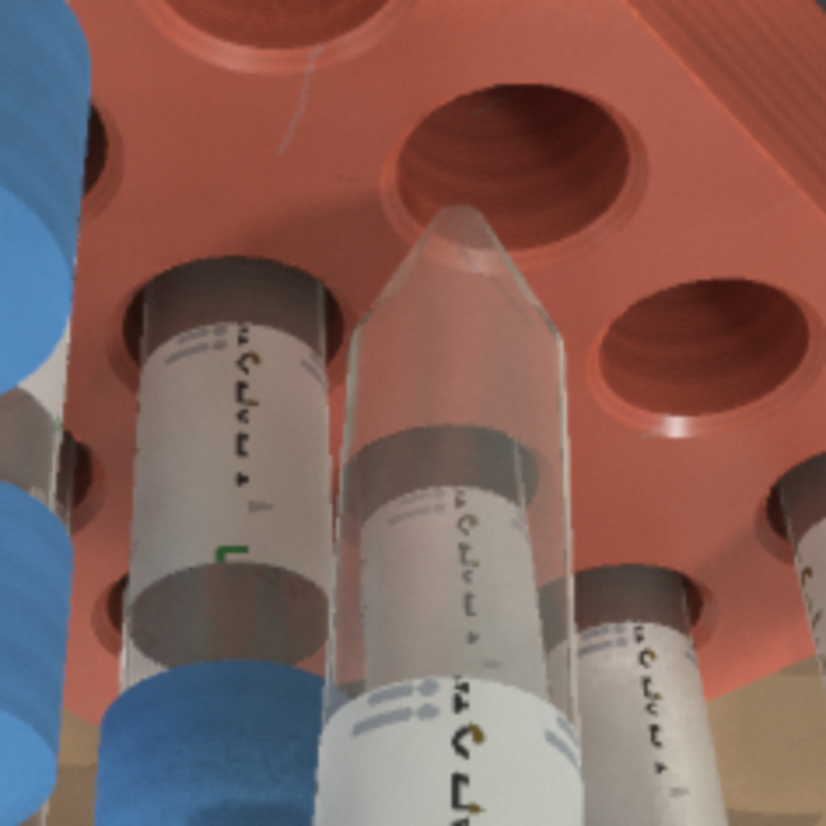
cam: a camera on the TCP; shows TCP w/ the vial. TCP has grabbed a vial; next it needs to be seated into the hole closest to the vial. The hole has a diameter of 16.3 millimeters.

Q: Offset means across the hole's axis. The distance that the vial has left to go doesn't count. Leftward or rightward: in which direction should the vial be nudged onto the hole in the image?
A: Rightward
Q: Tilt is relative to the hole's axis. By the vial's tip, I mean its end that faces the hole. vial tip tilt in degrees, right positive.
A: 5
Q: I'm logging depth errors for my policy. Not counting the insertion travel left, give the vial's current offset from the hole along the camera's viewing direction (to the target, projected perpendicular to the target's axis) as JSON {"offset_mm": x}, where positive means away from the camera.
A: {"offset_mm": -2.0}
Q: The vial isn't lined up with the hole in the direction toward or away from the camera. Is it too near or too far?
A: Too near
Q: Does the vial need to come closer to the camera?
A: No.
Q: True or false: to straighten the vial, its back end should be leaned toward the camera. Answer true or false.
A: false
